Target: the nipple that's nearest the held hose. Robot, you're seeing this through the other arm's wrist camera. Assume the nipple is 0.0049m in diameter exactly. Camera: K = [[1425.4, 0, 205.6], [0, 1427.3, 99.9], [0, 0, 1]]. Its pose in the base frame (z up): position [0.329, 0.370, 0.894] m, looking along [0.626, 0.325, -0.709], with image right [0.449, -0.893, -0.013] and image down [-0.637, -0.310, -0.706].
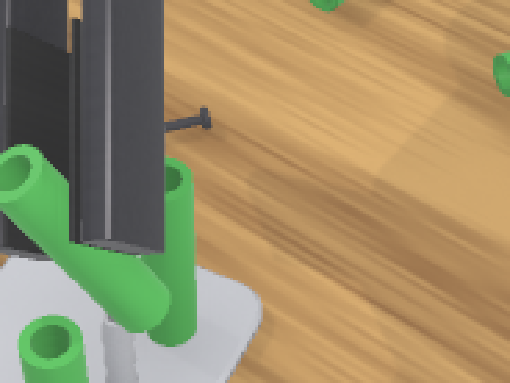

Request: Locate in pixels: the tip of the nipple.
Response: [115, 315]
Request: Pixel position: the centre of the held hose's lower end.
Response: [144, 307]
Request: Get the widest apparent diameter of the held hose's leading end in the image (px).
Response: 60 px
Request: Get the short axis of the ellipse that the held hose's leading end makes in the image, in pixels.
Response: 45 px
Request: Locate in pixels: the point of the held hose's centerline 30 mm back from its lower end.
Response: [35, 196]
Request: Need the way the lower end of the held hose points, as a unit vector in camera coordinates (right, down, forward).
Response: [0.43, 0.57, 0.70]
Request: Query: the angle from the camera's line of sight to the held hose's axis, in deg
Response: 41°
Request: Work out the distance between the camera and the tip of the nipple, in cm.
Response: 20.7 cm
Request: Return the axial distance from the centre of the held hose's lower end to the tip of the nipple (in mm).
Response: 3 mm
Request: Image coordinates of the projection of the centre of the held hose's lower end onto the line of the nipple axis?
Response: [114, 301]
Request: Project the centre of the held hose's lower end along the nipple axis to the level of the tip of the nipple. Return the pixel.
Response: [145, 321]
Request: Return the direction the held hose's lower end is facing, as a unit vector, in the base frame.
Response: [0.27, -0.33, -0.90]
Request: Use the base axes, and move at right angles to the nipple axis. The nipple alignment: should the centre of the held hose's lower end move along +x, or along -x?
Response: -x
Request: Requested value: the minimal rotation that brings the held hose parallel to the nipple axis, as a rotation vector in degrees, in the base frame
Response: [20, 16, 0]
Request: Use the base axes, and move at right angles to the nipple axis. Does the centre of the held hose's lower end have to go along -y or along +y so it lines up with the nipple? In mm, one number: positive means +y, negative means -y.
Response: +4
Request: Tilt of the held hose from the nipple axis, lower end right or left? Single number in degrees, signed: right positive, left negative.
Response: +25
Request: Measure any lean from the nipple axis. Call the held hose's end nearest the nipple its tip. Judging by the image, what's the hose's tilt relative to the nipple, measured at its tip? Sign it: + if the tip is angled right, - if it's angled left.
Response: 25°
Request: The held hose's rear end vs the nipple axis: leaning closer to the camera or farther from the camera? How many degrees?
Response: Closer, 3°
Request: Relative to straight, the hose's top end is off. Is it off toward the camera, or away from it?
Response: toward
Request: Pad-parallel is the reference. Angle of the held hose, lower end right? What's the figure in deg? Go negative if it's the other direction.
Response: +3
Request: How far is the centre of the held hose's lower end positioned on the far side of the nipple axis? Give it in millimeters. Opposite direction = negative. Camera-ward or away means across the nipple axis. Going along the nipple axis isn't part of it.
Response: -1
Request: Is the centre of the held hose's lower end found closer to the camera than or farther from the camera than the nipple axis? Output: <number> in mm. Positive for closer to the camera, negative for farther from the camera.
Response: +1
